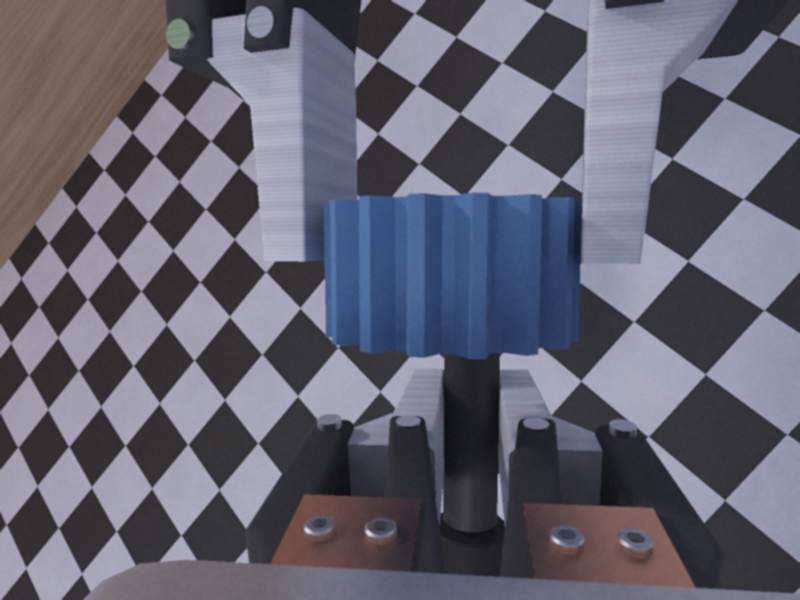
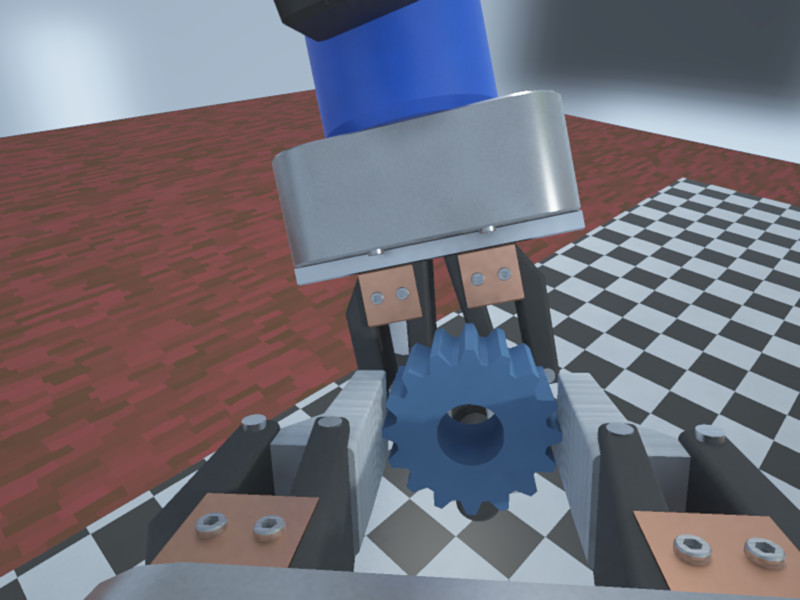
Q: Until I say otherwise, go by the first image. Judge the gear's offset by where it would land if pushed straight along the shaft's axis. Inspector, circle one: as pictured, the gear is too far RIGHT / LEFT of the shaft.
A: Left

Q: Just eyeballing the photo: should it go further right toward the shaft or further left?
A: It should go further right.

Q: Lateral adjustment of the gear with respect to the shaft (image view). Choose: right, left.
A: Right

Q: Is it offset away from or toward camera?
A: Toward

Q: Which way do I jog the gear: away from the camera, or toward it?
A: away

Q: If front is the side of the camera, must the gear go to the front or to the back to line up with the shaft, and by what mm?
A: To the back, 34.4 mm.
